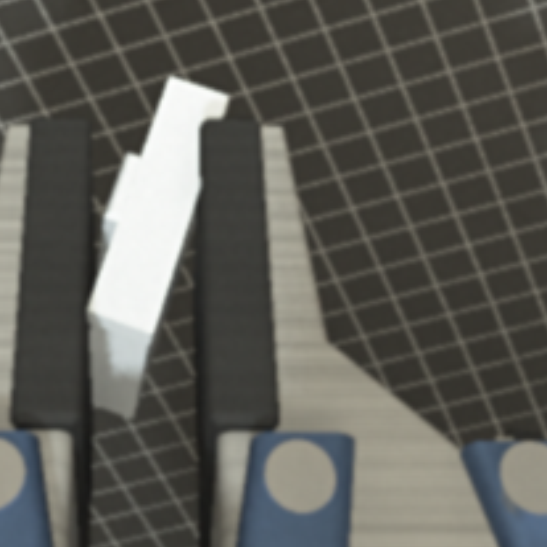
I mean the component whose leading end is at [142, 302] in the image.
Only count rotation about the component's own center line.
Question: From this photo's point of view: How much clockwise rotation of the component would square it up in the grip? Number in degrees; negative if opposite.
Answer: -18
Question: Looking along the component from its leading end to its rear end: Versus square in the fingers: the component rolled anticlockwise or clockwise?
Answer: anticlockwise
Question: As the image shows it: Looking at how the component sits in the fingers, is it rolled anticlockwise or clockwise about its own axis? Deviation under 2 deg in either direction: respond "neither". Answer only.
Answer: clockwise
